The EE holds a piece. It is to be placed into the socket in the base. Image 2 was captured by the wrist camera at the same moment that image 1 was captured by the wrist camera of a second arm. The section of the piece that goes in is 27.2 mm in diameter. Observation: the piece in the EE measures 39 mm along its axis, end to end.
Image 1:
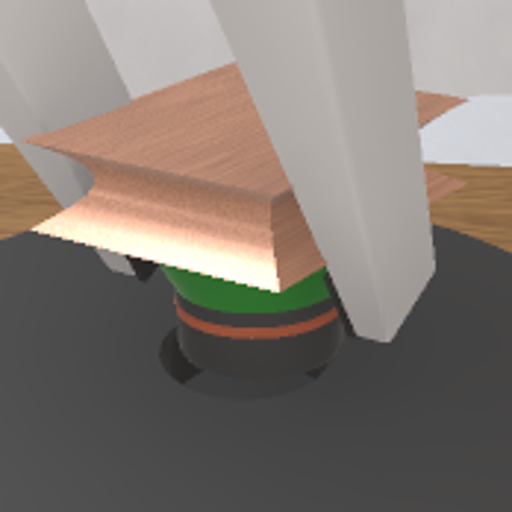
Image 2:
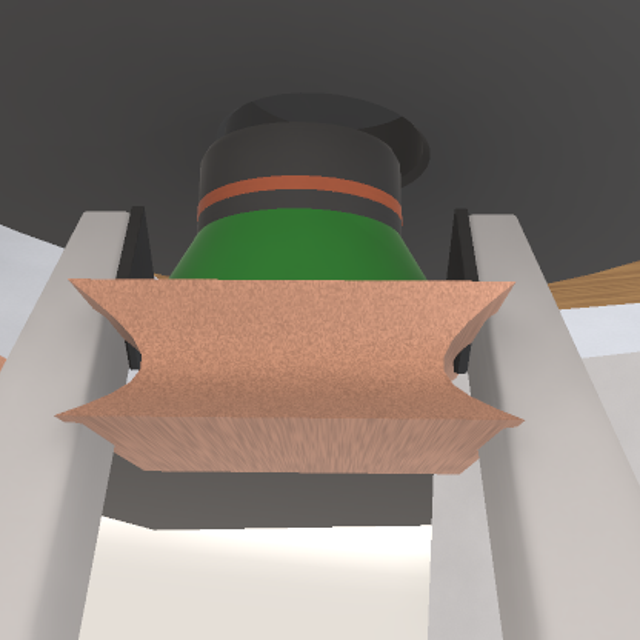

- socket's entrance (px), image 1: (247, 349)
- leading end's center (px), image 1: (261, 345)
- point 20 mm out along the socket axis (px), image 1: (243, 245)
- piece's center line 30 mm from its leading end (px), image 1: (255, 172)
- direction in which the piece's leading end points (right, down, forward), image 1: [0.01, 0.88, 0.47]
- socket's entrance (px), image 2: (322, 150)
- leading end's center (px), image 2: (300, 161)
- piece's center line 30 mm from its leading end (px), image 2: (297, 380)
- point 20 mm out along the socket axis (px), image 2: (309, 286)
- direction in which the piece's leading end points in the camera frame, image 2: [0.01, -0.93, 0.37]
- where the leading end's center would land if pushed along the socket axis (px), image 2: (301, 149)
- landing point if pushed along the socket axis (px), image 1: (261, 354)
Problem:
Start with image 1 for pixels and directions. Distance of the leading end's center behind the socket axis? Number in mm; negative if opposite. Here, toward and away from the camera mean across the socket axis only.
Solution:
-2
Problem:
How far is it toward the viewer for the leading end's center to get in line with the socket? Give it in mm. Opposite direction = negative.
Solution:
-2
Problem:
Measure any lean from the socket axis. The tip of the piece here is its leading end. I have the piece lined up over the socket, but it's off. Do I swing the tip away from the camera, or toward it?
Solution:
Away from the camera.
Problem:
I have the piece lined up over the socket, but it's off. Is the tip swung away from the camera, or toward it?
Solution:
Toward the camera.
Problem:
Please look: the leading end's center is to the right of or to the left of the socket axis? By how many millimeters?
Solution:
right, 2 mm
